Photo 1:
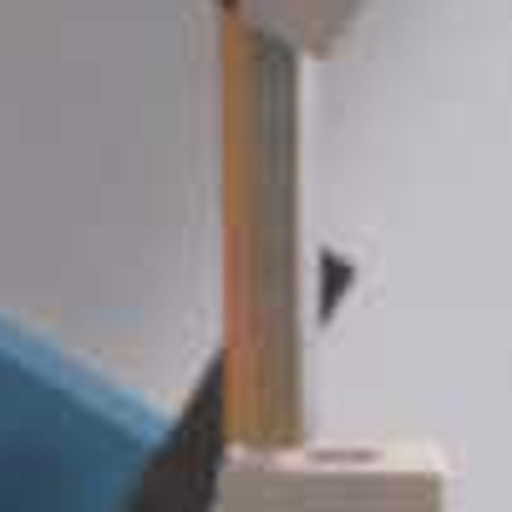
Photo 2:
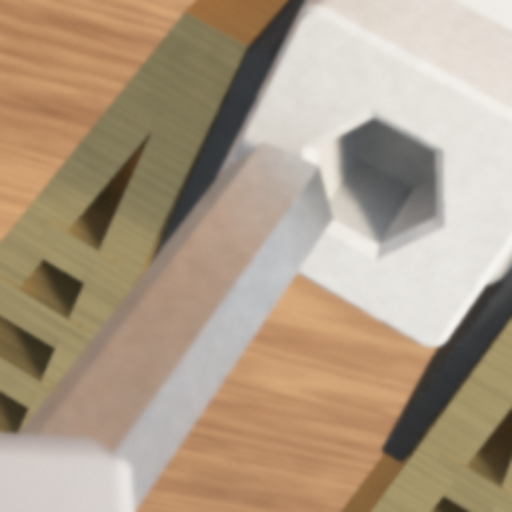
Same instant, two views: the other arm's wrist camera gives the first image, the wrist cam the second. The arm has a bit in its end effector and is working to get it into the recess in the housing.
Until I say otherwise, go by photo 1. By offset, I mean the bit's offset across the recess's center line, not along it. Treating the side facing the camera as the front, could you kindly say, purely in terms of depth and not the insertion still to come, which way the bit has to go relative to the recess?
Toward the back
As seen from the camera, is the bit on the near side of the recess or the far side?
near
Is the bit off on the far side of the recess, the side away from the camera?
No
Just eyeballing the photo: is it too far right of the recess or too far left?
It's too far left.
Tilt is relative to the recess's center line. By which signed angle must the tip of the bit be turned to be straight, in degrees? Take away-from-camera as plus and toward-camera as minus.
-10°
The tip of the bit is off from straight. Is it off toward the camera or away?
away
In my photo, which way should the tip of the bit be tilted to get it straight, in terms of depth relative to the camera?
Toward the camera
